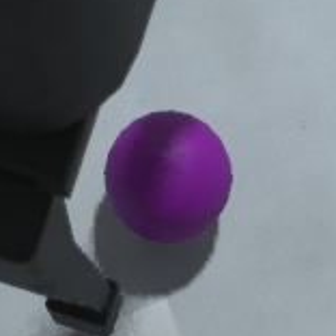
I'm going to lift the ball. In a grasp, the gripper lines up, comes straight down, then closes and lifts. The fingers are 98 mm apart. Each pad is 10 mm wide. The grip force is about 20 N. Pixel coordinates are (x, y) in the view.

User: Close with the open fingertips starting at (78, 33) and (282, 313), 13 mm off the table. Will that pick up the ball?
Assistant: Yes.
